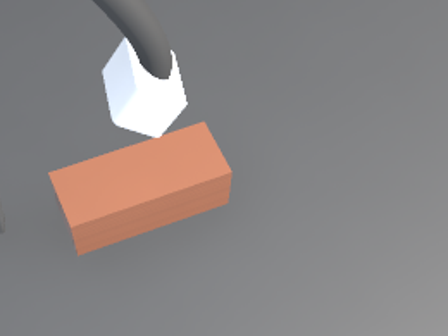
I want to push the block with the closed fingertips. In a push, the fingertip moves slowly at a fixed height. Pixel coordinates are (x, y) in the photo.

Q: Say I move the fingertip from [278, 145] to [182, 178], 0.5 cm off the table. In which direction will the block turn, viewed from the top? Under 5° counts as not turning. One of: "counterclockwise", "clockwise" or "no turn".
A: no turn
